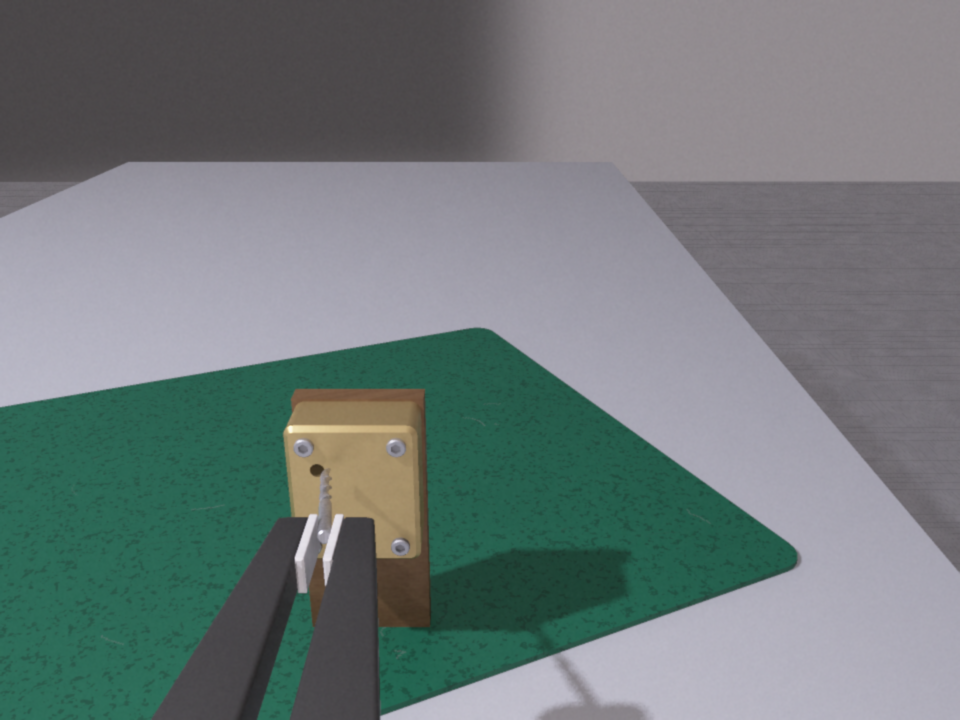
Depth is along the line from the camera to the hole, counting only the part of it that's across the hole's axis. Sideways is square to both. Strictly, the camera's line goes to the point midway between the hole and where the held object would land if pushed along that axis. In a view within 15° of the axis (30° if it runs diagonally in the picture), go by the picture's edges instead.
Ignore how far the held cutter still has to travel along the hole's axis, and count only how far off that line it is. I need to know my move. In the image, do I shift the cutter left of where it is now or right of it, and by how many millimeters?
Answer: Left of it, 2.4 mm
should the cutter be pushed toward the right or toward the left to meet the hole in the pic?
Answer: toward the left
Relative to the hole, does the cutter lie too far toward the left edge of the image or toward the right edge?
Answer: It lies too far toward the right edge.
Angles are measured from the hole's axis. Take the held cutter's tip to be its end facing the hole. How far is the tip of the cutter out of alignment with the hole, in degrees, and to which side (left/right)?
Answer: 5 degrees, left
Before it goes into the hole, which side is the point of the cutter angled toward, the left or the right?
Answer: It's angled toward the left.
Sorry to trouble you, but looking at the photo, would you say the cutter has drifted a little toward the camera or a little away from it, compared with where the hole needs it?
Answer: toward
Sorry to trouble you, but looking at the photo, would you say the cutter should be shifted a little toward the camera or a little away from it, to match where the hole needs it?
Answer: away
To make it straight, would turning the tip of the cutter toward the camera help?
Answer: Yes
